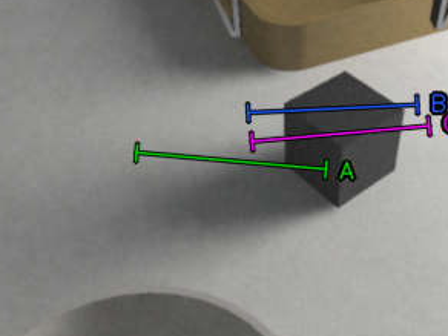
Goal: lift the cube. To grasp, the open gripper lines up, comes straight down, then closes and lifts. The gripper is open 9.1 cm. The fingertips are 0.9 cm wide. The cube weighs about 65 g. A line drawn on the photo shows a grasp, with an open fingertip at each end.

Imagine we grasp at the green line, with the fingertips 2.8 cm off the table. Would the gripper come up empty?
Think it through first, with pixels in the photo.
Open fingertips: (136, 152) and (325, 169)
Way in: a finger hits the cube at (334, 142).
Answer: Yes
